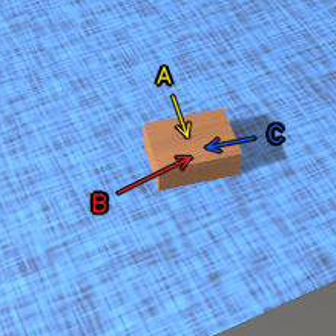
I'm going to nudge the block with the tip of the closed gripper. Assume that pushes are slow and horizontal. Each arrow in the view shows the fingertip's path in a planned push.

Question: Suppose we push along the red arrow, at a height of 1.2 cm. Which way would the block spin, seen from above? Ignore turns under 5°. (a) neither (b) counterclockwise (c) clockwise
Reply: b
